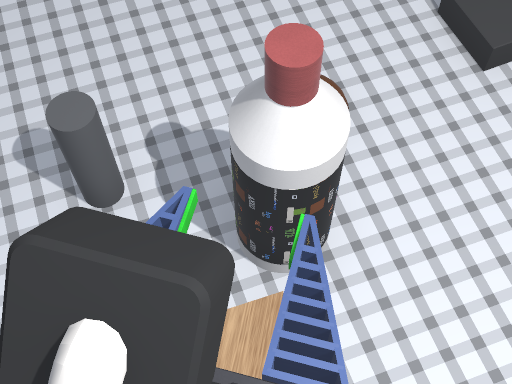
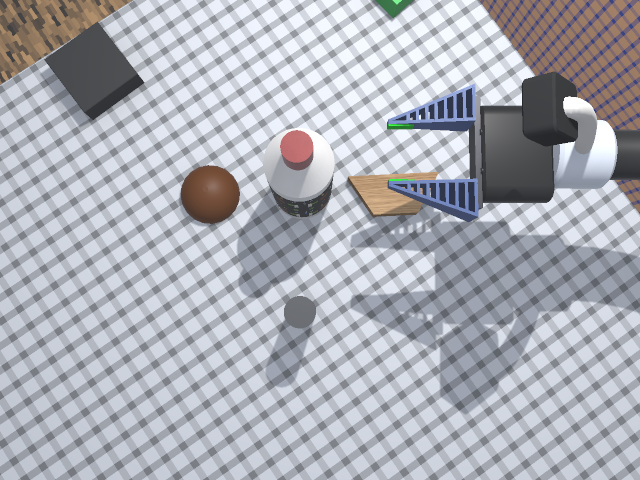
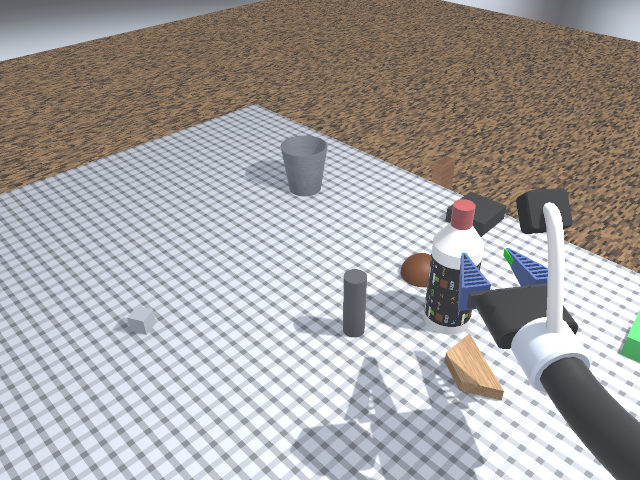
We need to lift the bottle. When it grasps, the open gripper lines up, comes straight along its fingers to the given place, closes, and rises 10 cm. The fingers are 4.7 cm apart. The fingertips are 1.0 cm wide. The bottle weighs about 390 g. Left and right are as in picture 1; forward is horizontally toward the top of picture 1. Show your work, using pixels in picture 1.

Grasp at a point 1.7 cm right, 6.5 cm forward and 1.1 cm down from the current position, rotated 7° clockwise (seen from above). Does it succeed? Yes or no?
Open fingertips: (239, 90) and (326, 118)
Their height above the table: 16.6 cm
Way in: clear.
The fingers overlap it by 0.4 cm from their tips.
They meet a corner or a slope.
That's too steep for friction to hold.
Answer: No
